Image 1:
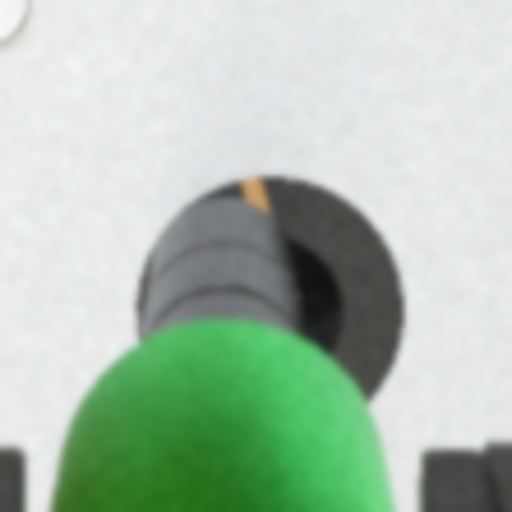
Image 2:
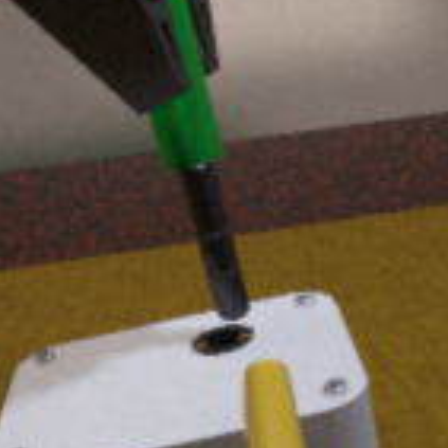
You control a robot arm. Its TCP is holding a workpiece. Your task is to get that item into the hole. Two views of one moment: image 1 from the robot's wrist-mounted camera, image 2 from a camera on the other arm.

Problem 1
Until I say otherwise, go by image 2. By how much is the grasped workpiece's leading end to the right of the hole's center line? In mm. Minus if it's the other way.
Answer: +3

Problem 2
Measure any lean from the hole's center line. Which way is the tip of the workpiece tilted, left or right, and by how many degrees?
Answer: Right, 2 degrees

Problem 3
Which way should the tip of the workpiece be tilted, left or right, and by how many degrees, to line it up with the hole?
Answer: Left, 2 degrees

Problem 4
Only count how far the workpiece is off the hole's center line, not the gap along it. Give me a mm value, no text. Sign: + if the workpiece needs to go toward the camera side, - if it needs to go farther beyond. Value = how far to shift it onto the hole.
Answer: 1

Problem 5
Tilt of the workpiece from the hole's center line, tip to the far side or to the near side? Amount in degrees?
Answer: near side, 2 degrees

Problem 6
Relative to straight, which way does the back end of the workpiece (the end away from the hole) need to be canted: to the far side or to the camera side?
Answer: Camera side
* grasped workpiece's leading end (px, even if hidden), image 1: [223, 265]
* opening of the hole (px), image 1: [270, 311]
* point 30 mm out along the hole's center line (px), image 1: [312, 504]
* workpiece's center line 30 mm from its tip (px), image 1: [222, 485]
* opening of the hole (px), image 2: [223, 339]
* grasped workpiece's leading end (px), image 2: [235, 316]
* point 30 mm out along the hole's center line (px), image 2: [185, 186]
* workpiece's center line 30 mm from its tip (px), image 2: [193, 160]
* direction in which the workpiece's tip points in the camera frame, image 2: [0.21, 0.88, 0.43]
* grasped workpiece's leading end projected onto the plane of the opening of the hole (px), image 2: [239, 332]
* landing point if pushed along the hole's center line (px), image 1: [221, 249]

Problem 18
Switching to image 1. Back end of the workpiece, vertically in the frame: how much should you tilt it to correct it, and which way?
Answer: 2°, up

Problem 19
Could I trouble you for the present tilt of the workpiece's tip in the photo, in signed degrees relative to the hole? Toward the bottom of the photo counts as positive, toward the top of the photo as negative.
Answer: -2°
